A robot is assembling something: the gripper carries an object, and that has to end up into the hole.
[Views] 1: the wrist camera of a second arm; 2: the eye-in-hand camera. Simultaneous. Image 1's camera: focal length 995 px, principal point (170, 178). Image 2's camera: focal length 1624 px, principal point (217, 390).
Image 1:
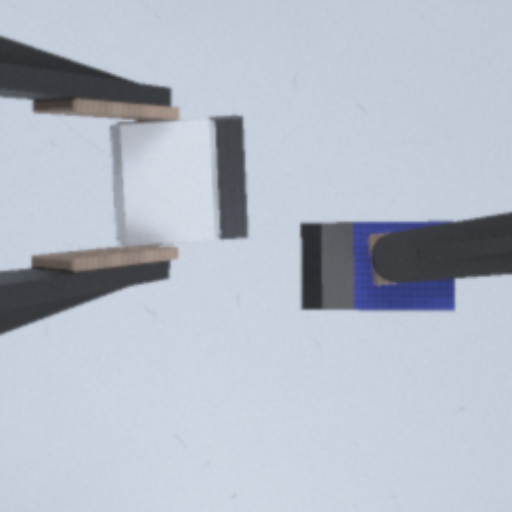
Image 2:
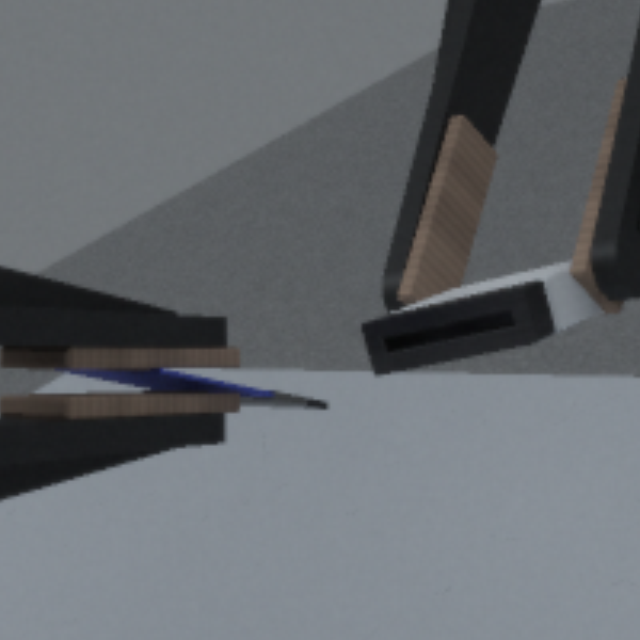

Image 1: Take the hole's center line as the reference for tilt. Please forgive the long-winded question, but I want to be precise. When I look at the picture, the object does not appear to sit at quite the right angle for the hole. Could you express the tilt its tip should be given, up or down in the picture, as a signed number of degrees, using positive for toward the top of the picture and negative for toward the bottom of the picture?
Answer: -4°
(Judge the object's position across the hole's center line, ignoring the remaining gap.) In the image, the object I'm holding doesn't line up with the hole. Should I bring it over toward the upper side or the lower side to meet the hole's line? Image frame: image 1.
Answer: upper
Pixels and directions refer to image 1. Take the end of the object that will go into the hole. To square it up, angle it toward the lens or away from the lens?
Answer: Toward the lens
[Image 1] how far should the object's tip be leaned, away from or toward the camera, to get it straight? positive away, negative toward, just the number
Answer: -21°
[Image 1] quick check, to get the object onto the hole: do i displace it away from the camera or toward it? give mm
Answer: toward the camera, 6 mm
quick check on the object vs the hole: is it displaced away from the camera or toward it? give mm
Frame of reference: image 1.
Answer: away from the camera, 6 mm
